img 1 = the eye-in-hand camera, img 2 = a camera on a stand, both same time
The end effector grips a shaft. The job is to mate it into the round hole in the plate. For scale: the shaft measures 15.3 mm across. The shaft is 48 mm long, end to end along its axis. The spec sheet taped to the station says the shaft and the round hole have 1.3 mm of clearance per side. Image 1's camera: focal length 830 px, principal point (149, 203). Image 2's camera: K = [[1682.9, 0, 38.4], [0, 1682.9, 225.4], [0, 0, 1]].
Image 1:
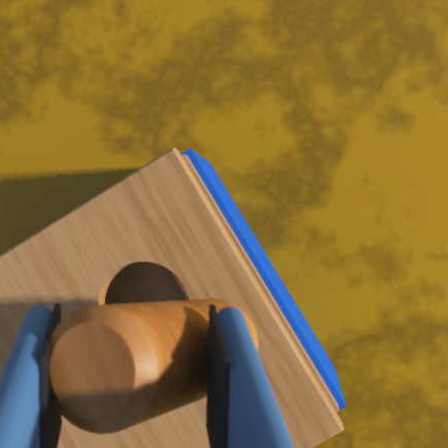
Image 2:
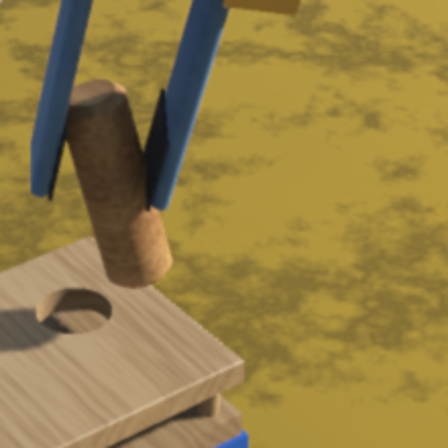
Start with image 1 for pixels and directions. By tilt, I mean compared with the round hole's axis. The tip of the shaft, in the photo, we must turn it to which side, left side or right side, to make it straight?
left
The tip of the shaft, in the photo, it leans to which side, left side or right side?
right
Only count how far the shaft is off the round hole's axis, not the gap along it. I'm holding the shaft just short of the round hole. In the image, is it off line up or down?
down
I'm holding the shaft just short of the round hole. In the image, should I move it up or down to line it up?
up
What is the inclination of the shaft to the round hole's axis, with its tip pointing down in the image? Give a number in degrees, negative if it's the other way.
4
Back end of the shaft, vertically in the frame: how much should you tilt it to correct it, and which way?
4°, down
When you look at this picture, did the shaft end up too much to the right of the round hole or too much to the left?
right
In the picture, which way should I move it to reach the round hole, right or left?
left
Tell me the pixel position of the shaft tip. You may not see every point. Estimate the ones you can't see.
(218, 343)
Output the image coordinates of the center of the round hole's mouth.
(143, 308)
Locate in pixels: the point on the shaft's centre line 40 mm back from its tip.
(119, 364)
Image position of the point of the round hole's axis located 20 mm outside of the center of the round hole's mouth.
(121, 321)
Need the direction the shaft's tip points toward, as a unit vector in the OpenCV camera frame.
[0.39, 0.09, 0.92]
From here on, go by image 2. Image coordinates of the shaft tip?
(141, 274)
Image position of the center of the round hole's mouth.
(74, 310)
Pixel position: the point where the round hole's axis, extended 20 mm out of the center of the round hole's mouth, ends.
(72, 240)
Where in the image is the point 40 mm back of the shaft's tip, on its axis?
(98, 123)
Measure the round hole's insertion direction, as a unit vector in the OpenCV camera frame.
[0.03, 0.82, 0.57]
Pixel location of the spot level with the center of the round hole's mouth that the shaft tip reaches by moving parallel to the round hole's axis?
(140, 318)
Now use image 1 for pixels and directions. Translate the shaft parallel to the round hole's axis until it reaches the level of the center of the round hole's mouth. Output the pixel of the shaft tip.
(224, 333)
